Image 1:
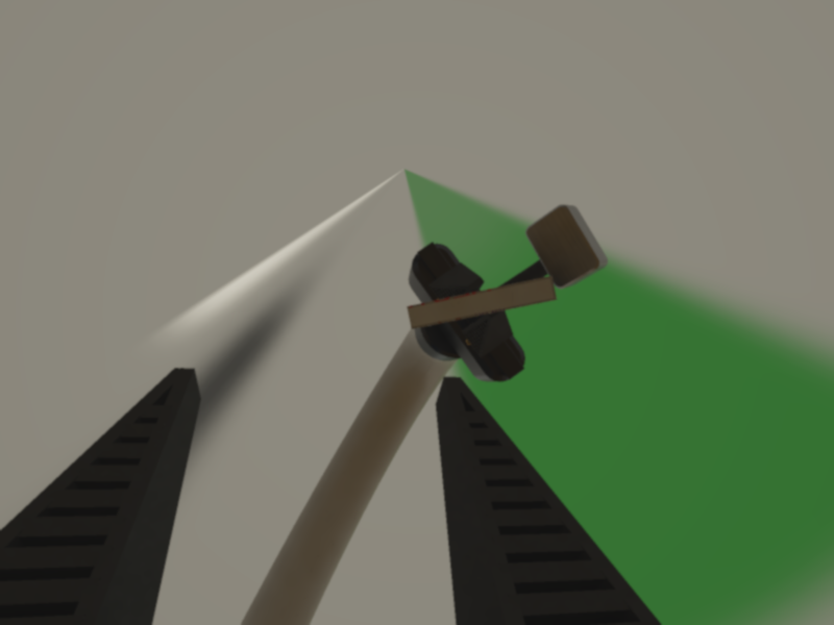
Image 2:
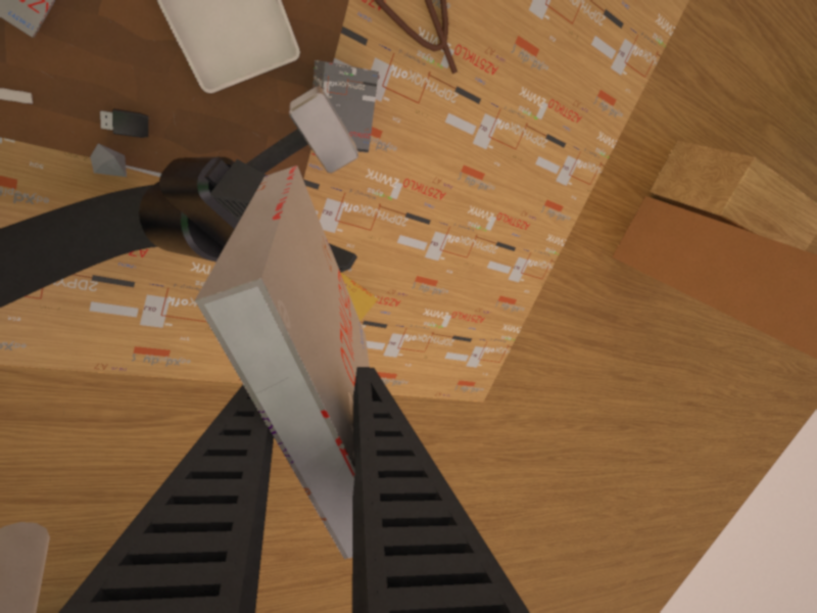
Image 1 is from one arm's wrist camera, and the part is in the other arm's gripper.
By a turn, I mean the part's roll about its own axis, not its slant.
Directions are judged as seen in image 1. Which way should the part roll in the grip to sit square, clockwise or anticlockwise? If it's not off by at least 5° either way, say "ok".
Anticlockwise
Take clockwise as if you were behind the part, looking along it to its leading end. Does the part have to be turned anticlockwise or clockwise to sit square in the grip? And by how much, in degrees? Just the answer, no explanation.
Clockwise, 24°
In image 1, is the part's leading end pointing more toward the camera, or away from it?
Toward
